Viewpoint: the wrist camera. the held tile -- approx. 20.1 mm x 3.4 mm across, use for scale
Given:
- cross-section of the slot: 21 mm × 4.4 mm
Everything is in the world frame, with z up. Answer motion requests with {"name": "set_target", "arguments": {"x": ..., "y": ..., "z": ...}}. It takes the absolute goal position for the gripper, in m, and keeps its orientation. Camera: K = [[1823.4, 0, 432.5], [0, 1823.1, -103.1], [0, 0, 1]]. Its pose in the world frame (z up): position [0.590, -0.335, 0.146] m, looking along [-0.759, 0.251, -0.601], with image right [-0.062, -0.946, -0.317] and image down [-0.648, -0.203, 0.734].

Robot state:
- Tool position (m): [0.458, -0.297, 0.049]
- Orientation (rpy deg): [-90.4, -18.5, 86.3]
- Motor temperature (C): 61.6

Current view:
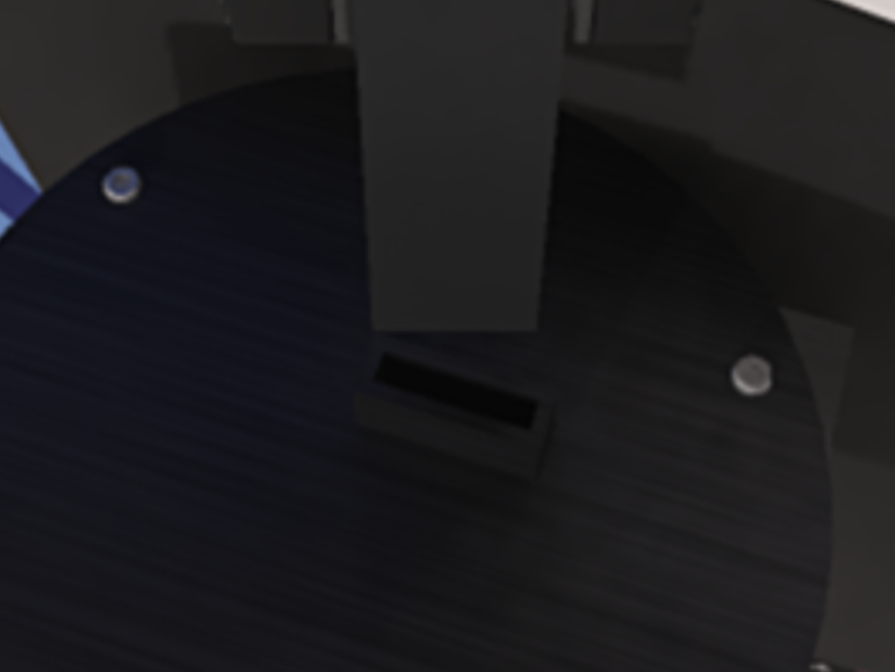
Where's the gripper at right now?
[0.458, -0.297, 0.049]
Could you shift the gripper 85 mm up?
{"name": "set_target", "arguments": {"x": 0.458, "y": -0.297, "z": 0.134}}
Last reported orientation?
[-90.4, -18.5, 86.3]
